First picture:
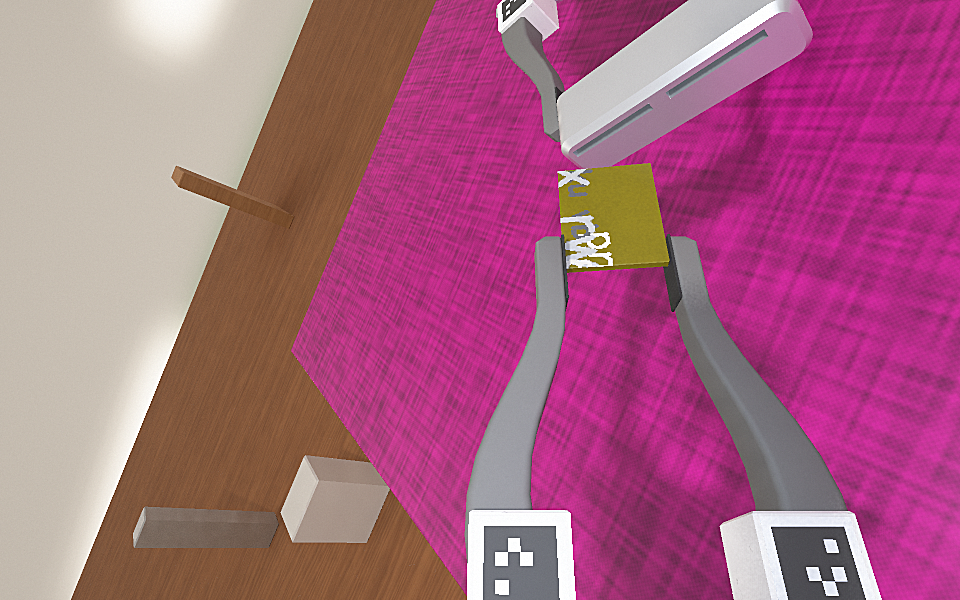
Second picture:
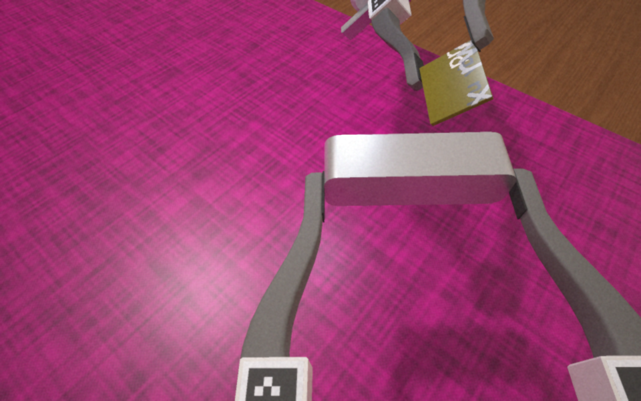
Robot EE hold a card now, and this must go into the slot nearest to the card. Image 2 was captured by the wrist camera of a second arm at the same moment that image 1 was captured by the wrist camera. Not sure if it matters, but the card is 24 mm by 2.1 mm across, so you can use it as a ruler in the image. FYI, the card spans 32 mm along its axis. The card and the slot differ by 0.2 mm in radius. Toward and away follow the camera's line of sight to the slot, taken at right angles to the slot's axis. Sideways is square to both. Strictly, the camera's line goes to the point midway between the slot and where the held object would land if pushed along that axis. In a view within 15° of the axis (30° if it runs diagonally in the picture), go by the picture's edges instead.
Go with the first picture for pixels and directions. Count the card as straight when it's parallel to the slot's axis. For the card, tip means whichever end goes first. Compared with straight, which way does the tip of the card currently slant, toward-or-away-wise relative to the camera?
Away from the camera
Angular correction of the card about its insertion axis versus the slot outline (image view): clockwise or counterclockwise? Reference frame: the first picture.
counterclockwise
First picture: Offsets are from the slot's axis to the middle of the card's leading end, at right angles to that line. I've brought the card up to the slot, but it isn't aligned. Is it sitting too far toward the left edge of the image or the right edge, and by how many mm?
The left edge, 3.6 mm
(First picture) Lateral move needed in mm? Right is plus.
3.6 mm
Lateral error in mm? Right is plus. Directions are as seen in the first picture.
-3.6 mm
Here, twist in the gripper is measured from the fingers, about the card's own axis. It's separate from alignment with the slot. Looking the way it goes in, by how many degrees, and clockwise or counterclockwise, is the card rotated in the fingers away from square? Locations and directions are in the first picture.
It's rotated 7.6° counterclockwise away from square.
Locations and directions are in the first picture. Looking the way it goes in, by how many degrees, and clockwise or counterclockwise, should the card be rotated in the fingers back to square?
It should be rotated 7.6° clockwise back to square.
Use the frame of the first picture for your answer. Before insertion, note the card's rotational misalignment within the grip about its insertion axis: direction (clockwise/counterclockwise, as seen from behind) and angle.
Counterclockwise, 7.6°
